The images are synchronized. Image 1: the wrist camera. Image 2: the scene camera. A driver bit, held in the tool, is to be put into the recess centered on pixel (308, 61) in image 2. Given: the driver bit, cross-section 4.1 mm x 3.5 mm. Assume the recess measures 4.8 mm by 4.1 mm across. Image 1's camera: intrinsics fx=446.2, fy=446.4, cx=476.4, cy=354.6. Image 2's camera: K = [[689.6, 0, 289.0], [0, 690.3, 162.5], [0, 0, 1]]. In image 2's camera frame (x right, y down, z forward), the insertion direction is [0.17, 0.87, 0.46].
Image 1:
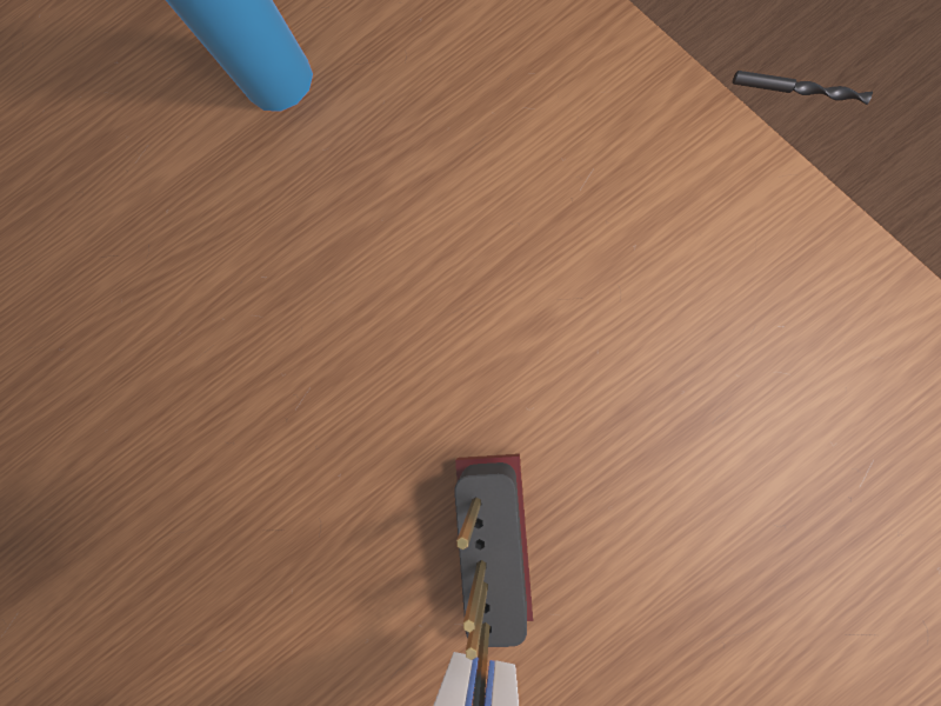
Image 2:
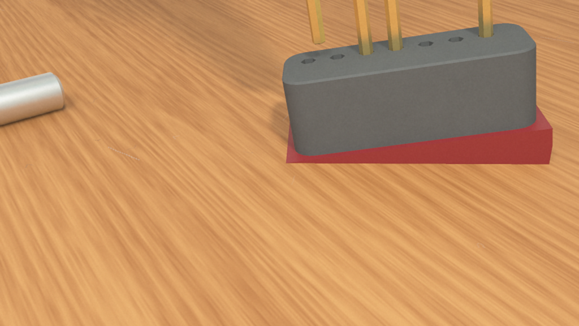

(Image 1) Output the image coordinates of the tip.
[485, 626]
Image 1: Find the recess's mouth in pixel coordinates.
[486, 629]
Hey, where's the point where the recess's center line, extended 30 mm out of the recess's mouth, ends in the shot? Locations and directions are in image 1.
[479, 679]
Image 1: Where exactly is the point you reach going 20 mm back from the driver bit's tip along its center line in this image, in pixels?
[482, 658]
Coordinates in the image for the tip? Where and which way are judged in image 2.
[319, 42]
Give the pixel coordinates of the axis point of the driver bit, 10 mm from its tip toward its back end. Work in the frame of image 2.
[314, 9]
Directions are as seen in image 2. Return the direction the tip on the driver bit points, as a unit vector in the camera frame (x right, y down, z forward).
[0.17, 0.86, 0.49]
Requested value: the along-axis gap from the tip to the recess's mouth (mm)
5.4
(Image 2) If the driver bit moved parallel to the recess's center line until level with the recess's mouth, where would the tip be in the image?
[321, 59]
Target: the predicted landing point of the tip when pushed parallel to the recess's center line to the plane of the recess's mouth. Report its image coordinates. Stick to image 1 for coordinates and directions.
[486, 619]
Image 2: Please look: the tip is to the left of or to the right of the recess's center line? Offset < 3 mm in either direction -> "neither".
right
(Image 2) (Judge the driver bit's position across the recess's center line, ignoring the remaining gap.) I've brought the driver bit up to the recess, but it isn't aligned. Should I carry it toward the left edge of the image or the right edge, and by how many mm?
The left edge, 4.0 mm
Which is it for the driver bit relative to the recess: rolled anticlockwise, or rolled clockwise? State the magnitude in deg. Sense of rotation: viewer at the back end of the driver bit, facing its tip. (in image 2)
Can't tell exactly from this view: somewhere between 23° clockwise and 6° anticlockwise. I'd look again from closer, or from another side.
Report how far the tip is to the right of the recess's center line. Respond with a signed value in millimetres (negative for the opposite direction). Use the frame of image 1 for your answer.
-0.7
